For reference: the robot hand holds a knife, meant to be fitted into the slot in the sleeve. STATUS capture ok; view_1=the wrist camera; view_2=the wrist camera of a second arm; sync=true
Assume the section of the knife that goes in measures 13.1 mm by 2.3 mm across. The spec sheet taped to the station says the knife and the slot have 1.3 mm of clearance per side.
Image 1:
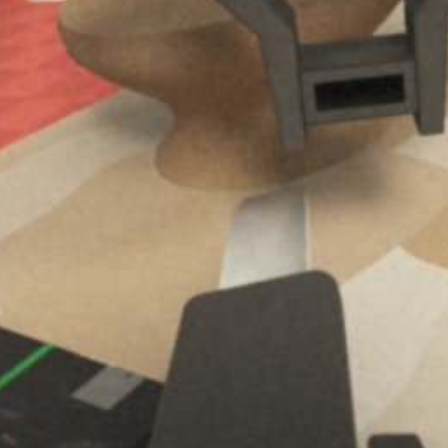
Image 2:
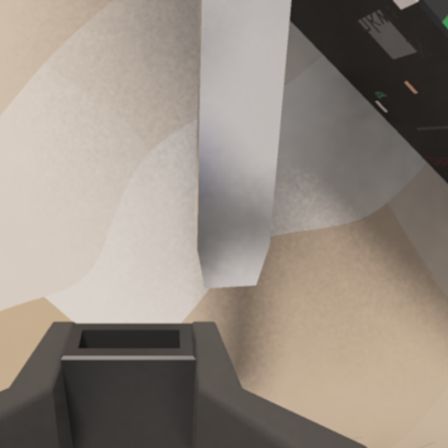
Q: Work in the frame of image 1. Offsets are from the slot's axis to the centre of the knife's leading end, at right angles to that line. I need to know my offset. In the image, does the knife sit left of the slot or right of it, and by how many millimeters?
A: Left of it, 16 mm

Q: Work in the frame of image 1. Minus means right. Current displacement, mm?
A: 16 mm

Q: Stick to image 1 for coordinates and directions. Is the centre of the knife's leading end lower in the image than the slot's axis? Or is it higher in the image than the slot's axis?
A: Lower

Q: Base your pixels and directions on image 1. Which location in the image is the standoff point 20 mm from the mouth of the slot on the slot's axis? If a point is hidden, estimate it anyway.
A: (364, 108)

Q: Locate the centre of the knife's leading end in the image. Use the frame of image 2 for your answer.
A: (229, 285)

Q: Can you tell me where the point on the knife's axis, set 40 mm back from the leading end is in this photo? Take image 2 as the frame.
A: (242, 45)

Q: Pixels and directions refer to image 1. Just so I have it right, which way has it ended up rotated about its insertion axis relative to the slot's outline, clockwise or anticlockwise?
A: Anticlockwise

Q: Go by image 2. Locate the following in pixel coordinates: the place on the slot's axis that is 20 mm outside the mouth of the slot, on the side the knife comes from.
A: (124, 221)

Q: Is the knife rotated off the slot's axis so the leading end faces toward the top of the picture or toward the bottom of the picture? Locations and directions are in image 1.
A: Up

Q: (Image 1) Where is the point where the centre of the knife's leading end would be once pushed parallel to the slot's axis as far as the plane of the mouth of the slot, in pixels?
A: (271, 195)

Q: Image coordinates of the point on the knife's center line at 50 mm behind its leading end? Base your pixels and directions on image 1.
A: (263, 303)

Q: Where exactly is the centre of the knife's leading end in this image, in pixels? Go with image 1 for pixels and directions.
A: (271, 195)

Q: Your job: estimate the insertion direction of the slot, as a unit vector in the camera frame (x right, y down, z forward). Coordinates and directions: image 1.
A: [0.03, -0.36, 0.93]

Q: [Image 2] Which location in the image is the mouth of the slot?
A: (130, 338)

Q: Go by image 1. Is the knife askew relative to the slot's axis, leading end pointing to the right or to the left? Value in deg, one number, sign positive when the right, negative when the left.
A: -1

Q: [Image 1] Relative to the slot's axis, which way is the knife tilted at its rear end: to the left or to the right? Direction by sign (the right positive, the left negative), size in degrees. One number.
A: 1

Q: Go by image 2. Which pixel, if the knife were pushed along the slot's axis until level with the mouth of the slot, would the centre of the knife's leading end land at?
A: (229, 286)

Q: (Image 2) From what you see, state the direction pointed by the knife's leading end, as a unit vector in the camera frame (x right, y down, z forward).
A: [0.01, 0.90, 0.44]

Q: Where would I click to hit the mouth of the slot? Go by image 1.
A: (359, 92)
